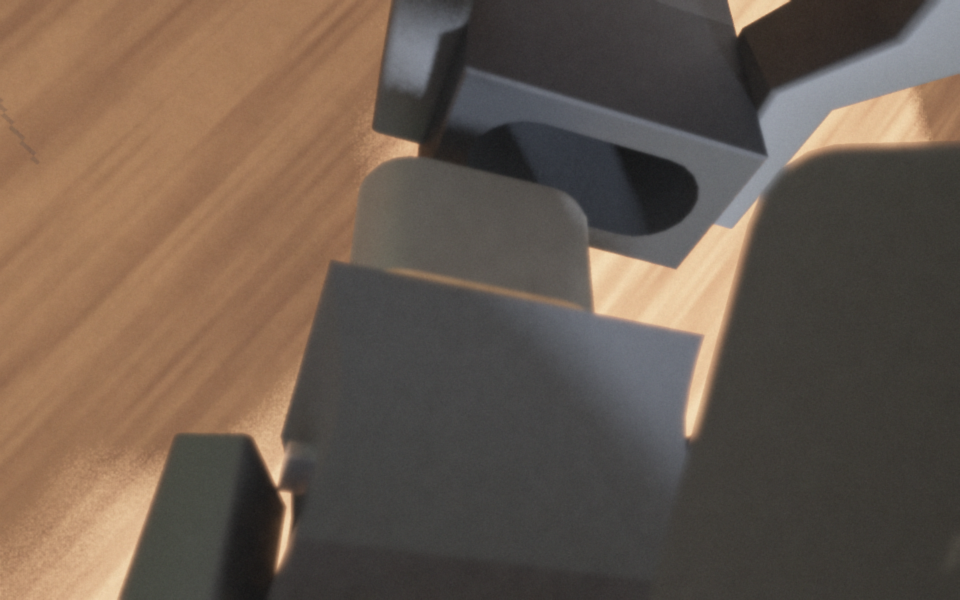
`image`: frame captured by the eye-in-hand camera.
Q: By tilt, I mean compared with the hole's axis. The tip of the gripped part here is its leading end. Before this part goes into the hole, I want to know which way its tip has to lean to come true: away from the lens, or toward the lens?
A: Away from the lens
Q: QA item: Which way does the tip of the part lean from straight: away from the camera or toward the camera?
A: The tip leans 2° toward the camera.
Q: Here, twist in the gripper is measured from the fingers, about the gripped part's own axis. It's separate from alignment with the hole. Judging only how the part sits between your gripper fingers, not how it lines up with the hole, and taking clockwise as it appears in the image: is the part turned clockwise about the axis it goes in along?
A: Yes
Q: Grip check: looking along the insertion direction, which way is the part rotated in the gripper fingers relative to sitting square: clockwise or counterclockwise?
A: Clockwise
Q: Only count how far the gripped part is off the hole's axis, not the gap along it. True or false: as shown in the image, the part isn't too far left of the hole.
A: False
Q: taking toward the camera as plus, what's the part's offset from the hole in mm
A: +1 mm
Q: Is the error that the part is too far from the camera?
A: No
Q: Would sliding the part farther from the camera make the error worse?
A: No
